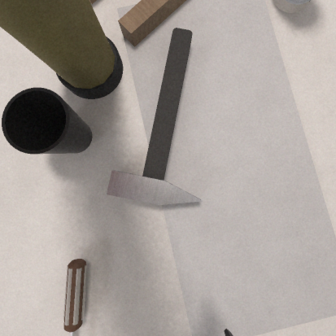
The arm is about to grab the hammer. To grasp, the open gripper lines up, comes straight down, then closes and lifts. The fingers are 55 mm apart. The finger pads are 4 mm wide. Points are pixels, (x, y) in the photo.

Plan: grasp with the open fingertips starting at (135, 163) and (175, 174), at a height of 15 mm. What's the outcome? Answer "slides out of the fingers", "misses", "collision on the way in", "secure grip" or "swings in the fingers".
secure grip
